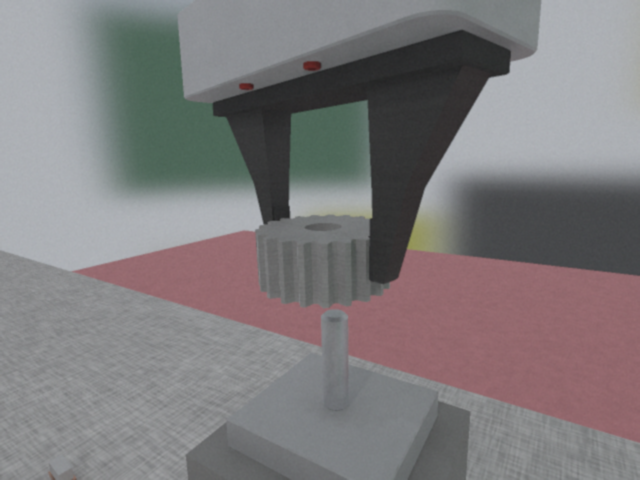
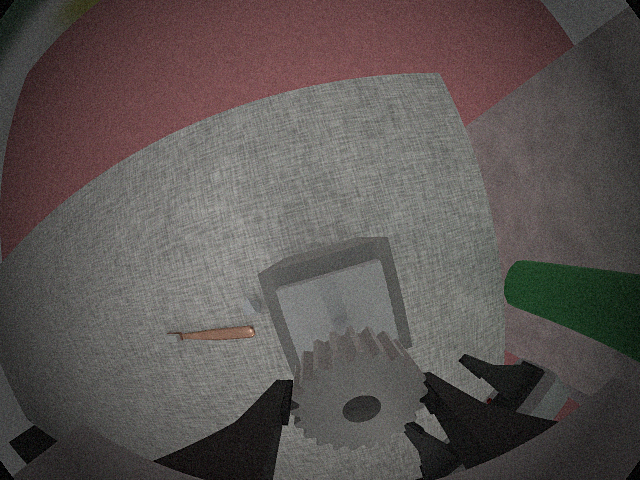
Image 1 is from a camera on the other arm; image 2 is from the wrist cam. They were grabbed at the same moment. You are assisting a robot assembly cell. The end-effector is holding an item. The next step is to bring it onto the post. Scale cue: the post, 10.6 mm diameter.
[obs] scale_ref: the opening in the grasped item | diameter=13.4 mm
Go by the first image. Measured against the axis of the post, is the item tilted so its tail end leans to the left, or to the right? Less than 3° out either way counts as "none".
none
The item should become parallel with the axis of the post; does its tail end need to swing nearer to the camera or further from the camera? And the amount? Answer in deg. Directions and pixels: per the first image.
2.1° further
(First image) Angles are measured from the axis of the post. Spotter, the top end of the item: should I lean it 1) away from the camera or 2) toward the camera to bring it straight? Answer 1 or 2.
1
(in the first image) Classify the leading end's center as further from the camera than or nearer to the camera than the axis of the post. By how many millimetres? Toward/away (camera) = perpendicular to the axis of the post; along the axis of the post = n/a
3.7 mm nearer
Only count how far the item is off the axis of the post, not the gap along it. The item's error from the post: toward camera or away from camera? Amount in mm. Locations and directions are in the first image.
Toward camera, 3.7 mm.
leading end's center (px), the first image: (324, 280)
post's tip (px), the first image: (334, 313)
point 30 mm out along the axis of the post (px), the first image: (333, 238)
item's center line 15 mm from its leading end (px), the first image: (323, 241)
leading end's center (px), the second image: (353, 377)
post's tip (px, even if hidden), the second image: (348, 352)
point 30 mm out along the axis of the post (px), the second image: (358, 388)
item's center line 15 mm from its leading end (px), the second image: (359, 399)
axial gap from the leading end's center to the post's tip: 14.6 mm
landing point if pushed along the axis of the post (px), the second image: (348, 361)
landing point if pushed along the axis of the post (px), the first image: (325, 317)
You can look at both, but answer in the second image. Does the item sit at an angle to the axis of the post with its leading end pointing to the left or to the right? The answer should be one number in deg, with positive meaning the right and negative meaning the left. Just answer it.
-0.8
